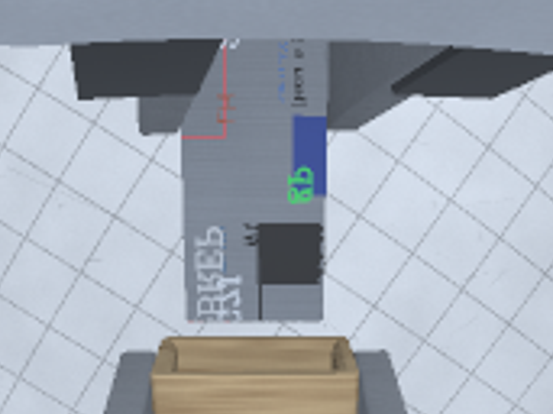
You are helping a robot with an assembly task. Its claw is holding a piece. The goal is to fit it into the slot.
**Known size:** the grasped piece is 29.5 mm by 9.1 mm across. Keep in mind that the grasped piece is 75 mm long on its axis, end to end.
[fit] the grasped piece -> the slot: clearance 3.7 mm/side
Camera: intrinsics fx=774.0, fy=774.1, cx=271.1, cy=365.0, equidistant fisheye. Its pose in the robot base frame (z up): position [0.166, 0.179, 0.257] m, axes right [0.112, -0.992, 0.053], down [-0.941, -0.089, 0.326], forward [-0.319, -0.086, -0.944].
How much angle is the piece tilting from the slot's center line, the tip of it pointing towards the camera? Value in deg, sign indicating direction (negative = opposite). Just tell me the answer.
0.0
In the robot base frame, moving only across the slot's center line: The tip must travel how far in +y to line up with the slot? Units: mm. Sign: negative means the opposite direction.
0
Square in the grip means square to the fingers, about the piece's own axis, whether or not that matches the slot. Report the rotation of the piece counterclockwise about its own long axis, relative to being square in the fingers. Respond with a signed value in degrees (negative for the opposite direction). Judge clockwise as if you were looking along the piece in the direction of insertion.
-11.0
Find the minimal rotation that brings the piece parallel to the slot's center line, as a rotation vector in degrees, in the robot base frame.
[0, 0, 0]
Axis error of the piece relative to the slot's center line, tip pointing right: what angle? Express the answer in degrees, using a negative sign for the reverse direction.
0.0
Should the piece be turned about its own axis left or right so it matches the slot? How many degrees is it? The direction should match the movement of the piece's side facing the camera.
0.0°
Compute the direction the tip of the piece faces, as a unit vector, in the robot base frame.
[-0.99, -0.11, -0.06]
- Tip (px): [254, 316]
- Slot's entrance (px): [254, 354]
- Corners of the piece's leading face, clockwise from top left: [193, 311], [316, 311], [318, 321], [190, 322]
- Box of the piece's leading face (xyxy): [190, 311, 318, 322]
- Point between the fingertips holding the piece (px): [247, 83]
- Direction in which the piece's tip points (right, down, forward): [0.00, 0.92, 0.38]
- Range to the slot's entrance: 17.5 cm
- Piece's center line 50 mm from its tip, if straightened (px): [253, 87]
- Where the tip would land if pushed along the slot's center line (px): [254, 355]
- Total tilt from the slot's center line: 0.0°
